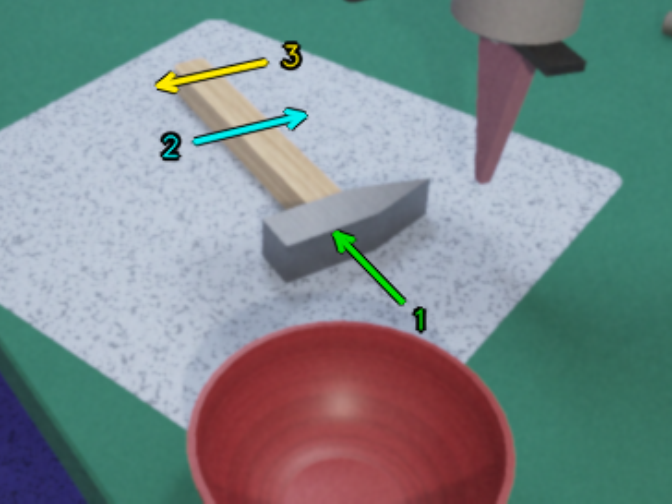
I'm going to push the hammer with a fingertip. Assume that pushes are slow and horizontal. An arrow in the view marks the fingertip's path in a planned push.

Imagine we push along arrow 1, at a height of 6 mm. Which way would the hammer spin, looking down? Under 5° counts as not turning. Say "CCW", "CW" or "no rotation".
no rotation
